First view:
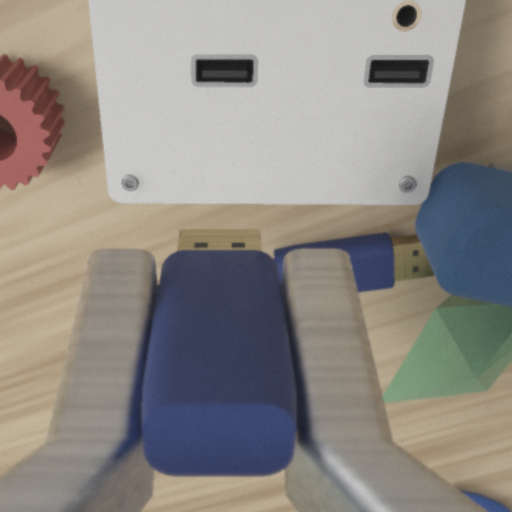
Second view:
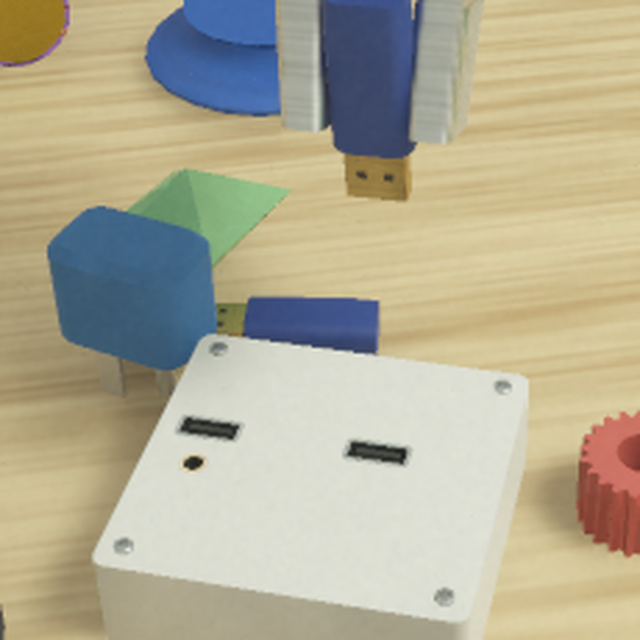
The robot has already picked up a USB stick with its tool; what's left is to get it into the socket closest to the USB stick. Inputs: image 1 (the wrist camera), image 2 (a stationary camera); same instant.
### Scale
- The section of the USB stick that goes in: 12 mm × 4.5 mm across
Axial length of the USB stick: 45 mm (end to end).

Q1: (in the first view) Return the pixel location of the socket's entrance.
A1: [224, 70]
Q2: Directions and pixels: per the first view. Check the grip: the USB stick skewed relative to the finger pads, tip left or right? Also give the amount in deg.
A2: 0 degrees
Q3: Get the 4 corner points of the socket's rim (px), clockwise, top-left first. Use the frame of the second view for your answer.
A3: [351, 441], [408, 449], [403, 464], [346, 456]
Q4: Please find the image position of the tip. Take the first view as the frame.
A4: [219, 242]
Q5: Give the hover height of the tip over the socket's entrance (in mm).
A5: 61 mm
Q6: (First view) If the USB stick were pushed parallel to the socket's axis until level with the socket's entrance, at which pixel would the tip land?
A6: [223, 104]
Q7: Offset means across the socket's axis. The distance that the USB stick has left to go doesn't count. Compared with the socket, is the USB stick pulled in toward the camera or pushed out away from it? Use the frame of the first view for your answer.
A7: Pushed out
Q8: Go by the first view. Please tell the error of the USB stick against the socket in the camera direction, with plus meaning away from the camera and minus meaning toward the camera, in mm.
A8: +7 mm
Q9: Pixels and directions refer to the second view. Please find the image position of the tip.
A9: [379, 192]
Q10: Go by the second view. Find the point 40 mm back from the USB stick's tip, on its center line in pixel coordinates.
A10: [367, 14]
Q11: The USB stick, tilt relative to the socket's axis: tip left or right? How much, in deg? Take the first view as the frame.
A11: left, 1 degree
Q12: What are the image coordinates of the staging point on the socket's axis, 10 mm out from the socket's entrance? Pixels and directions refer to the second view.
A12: [376, 417]
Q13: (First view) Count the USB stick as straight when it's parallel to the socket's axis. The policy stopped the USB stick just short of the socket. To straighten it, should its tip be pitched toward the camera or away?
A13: Its tip should be pitched toward the camera.
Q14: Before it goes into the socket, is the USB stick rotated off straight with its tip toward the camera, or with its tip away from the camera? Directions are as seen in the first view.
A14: It's rotated with its tip away from the camera.
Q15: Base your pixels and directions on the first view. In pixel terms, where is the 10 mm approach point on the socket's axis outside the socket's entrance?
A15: [223, 85]
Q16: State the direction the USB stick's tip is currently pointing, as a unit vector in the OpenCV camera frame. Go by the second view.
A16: [0.05, 0.75, 0.66]
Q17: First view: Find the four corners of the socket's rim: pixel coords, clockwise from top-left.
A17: [195, 59], [253, 59], [253, 82], [195, 82]
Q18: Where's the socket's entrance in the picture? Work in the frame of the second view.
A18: [377, 452]
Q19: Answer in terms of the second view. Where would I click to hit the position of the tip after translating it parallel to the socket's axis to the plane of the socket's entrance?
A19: [385, 430]
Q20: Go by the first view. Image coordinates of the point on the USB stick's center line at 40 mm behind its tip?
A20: [219, 411]
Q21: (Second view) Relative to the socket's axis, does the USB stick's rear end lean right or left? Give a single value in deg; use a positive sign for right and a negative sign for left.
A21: -2
